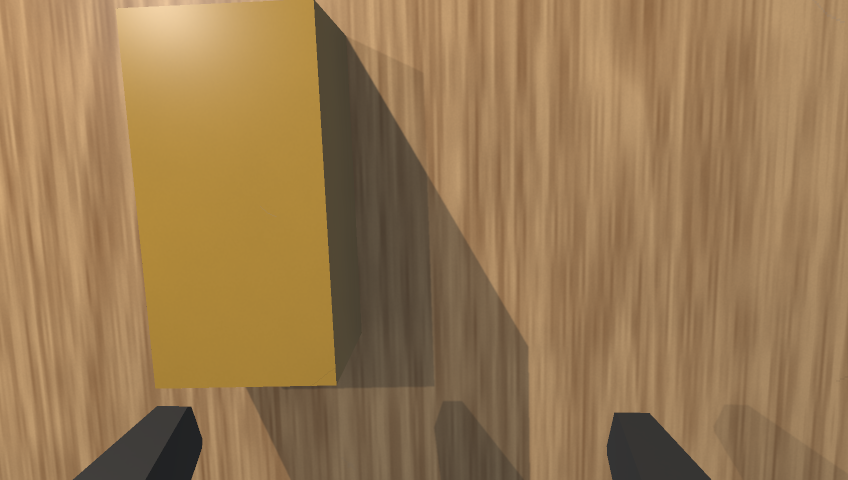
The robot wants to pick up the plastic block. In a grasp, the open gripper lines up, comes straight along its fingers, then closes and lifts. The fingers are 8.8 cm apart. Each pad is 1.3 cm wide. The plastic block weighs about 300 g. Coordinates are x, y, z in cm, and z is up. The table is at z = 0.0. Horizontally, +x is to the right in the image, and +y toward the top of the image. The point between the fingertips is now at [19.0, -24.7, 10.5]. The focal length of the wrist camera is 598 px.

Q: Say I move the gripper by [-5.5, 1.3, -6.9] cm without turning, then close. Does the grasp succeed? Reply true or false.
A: true

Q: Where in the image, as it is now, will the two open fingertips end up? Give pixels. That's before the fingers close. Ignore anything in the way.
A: [117, 289] and [383, 290]

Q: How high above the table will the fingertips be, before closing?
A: 3.6 cm

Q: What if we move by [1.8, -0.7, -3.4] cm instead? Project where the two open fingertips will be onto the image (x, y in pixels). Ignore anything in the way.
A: [315, 391] and [642, 395]

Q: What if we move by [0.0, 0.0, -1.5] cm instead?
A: [223, 394] and [592, 399]

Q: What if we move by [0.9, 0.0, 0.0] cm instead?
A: [238, 424] and [654, 430]

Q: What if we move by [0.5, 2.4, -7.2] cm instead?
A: [300, 257] and [571, 258]

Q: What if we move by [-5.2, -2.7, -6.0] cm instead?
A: [118, 417] and [389, 421]
